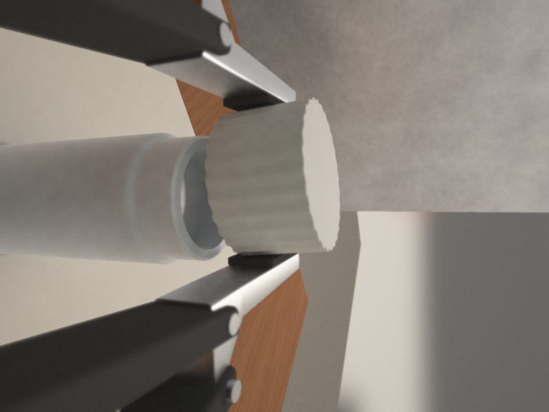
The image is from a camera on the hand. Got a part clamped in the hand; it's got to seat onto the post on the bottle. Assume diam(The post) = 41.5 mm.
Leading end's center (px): [242, 184]
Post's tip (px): [210, 198]
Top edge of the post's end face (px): [209, 138]
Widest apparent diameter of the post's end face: 120 px
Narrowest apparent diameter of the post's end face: 62 px
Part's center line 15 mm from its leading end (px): [284, 179]
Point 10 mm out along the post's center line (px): [237, 198]
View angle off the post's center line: 60°
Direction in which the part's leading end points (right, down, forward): [-0.94, 0.09, 0.34]
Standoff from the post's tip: 10 mm
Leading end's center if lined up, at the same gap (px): [238, 198]
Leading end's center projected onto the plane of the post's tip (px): [214, 185]

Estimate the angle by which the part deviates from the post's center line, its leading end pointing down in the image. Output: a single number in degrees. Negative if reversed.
+5

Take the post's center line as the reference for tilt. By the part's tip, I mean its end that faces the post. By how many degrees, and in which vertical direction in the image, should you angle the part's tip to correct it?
5° up

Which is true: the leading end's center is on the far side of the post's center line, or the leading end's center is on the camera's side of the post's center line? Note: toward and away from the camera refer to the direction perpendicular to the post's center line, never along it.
Far side

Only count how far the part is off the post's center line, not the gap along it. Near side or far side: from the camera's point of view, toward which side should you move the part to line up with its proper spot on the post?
Near side

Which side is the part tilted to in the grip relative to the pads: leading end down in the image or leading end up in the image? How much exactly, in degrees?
5° down
